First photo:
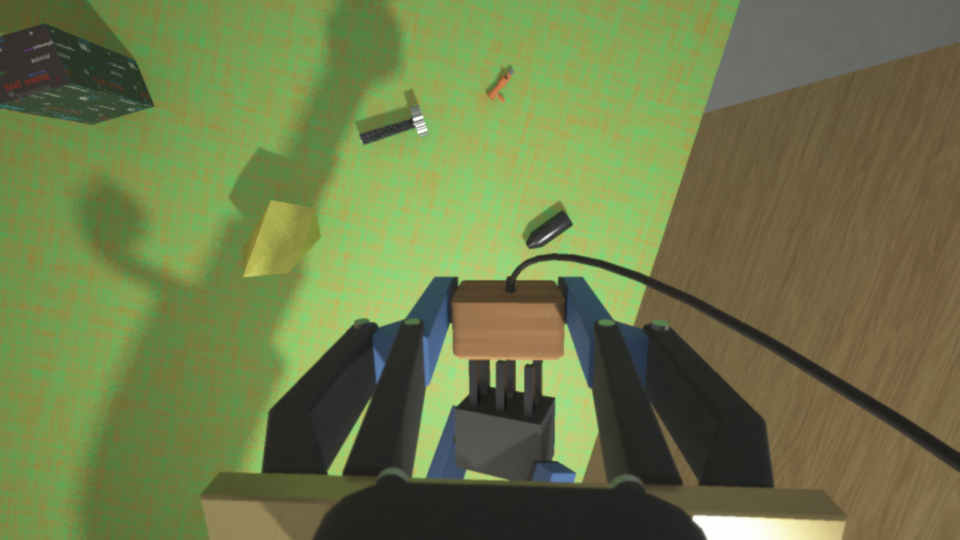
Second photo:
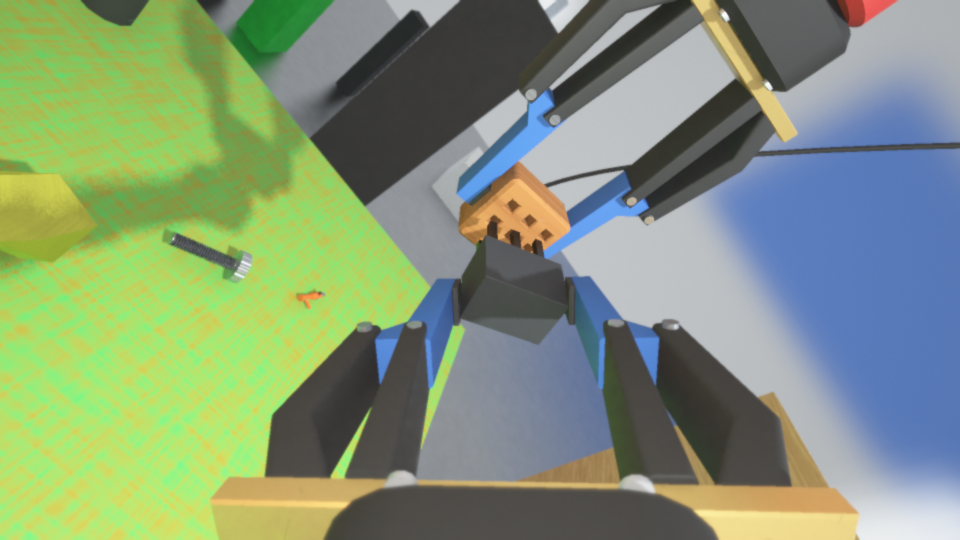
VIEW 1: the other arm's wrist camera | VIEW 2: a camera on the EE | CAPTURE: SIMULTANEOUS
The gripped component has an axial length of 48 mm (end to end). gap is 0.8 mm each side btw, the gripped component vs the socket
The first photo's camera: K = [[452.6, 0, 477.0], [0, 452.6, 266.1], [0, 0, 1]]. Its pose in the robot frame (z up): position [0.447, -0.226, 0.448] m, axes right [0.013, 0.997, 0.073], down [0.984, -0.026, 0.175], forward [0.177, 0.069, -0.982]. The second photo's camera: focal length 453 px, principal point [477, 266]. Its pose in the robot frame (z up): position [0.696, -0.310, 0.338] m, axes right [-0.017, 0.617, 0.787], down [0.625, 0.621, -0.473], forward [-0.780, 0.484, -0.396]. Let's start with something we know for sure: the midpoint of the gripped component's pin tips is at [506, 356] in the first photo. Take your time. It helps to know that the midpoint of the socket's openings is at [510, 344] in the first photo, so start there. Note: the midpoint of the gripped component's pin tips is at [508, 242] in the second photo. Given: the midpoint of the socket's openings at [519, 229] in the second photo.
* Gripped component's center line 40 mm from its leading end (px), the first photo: [506, 443]
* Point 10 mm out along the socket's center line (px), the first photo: [510, 368]
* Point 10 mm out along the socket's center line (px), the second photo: [521, 240]
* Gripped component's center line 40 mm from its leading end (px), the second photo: [512, 299]
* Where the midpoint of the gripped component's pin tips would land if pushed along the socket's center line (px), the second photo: [508, 234]
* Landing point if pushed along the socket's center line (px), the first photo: [505, 339]
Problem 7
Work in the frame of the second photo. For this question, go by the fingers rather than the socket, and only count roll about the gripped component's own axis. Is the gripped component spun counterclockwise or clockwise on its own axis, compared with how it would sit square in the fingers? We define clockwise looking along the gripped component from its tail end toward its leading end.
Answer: Clockwise
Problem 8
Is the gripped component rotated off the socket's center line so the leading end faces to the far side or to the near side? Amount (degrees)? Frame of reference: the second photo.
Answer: 0°
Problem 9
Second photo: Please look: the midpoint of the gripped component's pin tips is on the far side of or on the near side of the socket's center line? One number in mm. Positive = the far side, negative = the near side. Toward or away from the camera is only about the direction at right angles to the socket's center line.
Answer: 2.4
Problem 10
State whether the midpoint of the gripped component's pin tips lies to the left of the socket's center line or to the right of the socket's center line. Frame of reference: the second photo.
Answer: Left
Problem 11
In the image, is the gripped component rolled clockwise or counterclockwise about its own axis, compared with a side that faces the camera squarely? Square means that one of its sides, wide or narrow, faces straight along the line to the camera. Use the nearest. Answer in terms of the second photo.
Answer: Clockwise
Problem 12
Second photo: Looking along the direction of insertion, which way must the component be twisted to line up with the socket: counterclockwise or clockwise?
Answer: clockwise
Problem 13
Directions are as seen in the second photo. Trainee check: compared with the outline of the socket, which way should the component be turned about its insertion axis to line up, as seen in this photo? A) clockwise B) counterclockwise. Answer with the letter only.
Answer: A
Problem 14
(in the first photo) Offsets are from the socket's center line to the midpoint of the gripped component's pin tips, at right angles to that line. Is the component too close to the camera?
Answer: No.
